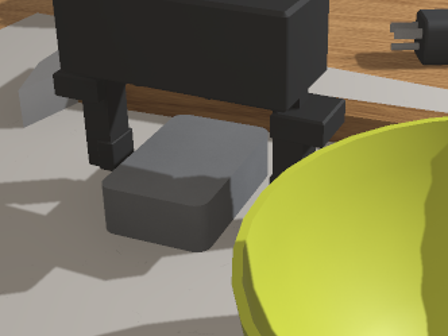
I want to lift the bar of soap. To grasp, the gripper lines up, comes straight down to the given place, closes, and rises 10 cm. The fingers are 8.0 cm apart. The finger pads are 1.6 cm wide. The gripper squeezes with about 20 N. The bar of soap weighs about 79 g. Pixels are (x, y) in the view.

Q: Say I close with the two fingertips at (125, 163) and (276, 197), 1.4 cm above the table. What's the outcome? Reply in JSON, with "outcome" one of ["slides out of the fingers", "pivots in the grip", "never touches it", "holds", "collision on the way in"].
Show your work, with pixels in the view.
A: Way in: clear.
The fingers overlap it by 1.0 cm from their tips.
Width at the pads: 5.2 cm
Once gripped, the pads press on it head-on.
Weight: about 79 g
Center of mass: (190, 177), 0.3 cm horizontally from the middle of where it's gripped
The pads can hold that.
Answer: {"outcome": "holds"}
